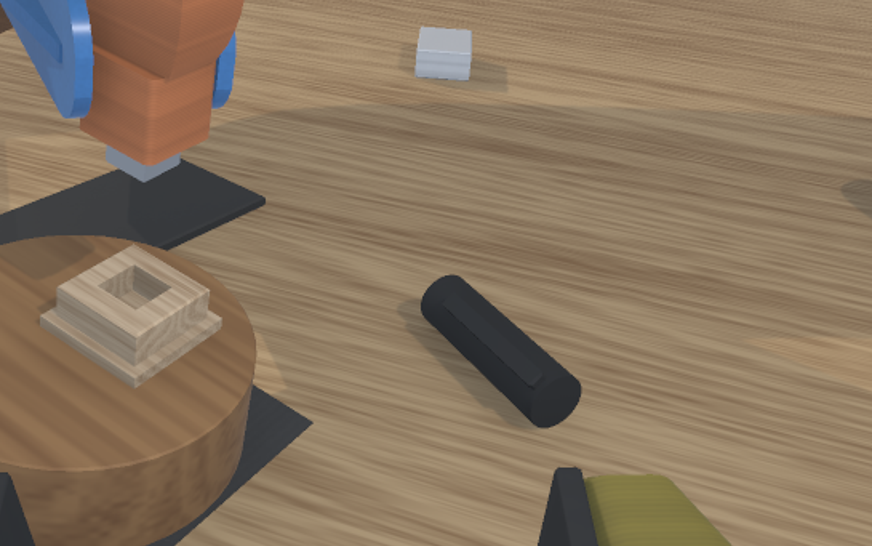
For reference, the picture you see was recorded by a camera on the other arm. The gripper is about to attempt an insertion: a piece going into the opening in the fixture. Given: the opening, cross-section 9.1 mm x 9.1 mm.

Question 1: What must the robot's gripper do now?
It's lined up and straight, so push it straight in.
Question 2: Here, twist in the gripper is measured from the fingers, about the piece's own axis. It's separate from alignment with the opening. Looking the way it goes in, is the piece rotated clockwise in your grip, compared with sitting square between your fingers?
No
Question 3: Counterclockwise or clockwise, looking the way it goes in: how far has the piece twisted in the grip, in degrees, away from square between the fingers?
counterclockwise, 30 degrees
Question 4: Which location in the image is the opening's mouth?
(134, 286)
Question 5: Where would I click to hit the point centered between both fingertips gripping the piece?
(157, 74)
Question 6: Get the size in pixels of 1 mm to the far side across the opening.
3.5
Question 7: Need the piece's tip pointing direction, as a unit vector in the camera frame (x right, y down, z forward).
[-0.16, 0.80, 0.58]
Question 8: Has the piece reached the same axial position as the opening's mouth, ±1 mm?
No
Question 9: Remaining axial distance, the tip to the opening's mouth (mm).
25 mm
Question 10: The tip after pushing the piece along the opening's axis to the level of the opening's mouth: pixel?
(134, 286)
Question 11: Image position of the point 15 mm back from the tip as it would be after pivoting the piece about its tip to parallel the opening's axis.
(148, 80)
